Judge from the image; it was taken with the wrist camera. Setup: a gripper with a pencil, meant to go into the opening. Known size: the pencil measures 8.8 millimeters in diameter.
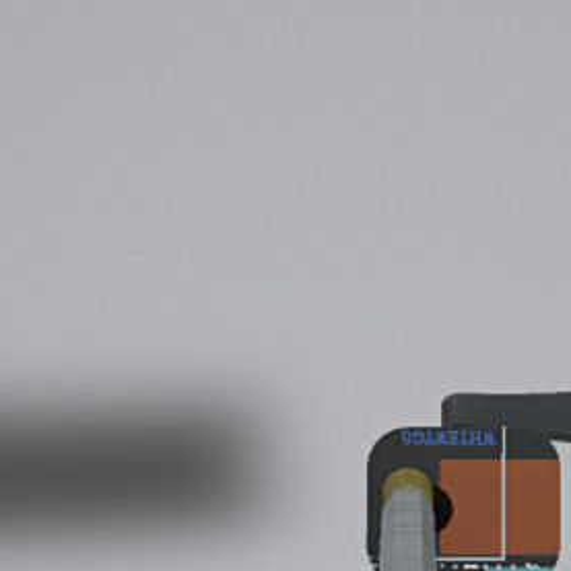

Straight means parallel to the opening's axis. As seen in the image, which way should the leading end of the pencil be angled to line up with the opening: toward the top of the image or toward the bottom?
bottom

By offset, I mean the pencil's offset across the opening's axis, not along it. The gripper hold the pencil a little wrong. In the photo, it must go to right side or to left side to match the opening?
Right side

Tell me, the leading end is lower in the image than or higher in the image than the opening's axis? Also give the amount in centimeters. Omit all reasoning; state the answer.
higher, 0.33 cm

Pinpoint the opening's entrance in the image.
(428, 509)

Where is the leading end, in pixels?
(407, 489)

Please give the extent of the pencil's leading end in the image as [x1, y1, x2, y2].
[389, 472, 426, 507]

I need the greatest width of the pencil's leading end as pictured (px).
37 px

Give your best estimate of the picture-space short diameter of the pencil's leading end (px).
35 px

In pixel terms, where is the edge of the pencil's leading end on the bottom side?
(407, 507)

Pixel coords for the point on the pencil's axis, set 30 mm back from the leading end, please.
(407, 551)

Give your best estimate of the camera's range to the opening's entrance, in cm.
21.5 cm

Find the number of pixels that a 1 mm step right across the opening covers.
5.4

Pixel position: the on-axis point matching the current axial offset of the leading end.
(428, 507)

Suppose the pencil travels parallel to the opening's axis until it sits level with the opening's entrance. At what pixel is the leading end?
(407, 491)

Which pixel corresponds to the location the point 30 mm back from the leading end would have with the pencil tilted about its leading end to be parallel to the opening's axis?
(407, 468)

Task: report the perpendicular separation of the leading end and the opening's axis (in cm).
0.51 cm
